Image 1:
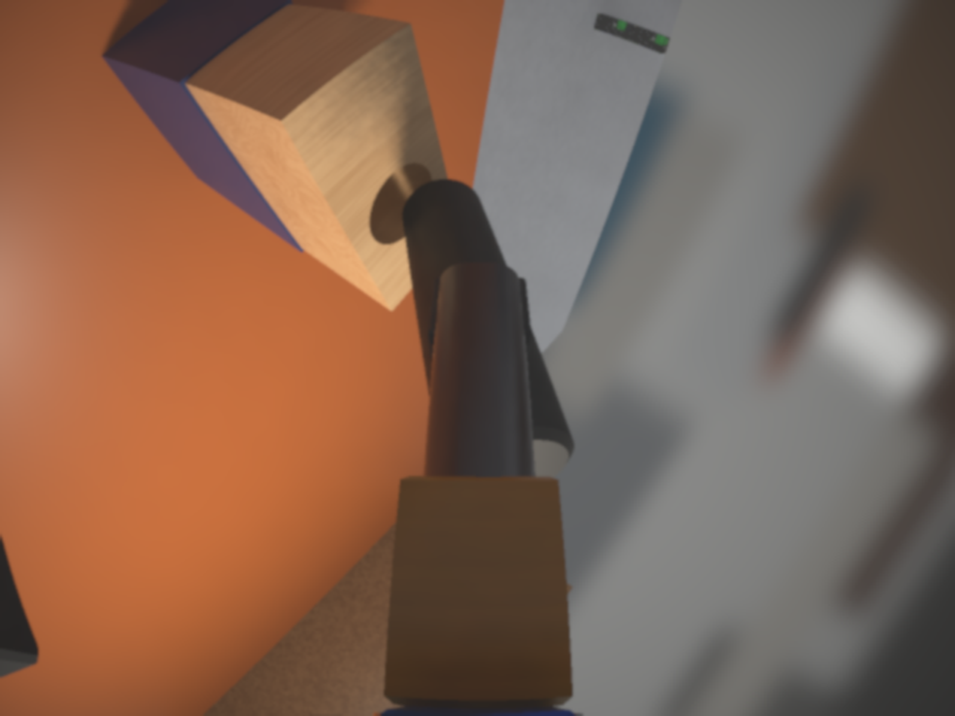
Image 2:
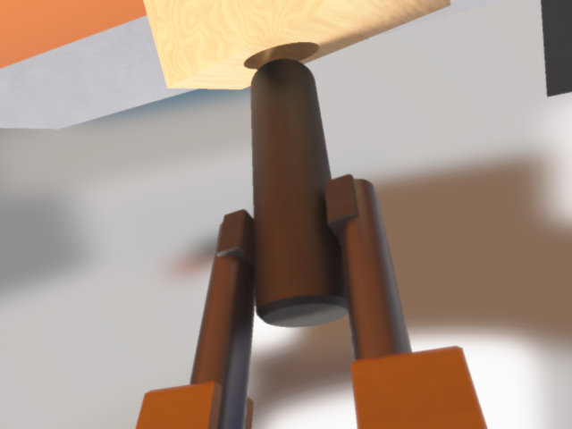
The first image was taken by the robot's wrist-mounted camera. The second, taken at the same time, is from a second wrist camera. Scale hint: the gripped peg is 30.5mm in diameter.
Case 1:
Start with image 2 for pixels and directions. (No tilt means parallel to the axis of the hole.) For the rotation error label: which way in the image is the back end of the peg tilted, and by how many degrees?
Left, 4.1°

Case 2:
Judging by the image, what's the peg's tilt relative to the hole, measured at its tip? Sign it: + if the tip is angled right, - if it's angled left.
4.1°

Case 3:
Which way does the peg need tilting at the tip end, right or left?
Left

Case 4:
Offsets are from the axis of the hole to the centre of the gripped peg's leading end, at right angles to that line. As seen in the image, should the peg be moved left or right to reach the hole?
Right

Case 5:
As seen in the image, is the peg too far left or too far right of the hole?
Too far left

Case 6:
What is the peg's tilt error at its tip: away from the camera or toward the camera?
The tip is off by 42.0° away from the camera.

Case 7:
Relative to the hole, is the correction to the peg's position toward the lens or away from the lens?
Toward the lens

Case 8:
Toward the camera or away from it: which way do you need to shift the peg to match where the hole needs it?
Toward

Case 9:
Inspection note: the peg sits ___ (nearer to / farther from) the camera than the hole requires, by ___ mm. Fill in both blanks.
Farther from, 13.0 mm
